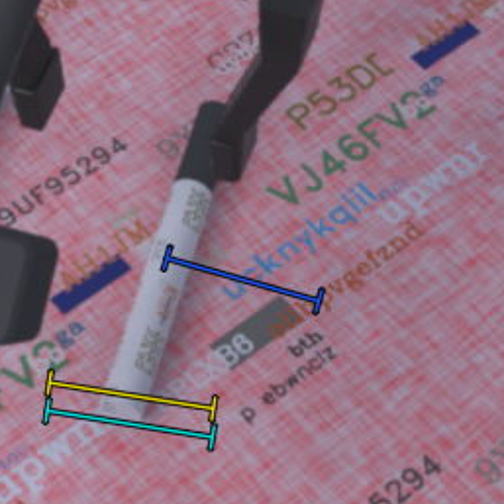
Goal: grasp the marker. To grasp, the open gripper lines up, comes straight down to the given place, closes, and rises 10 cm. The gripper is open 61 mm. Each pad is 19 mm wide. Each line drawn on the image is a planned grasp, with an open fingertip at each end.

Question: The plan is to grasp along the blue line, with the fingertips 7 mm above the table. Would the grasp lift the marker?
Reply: No.
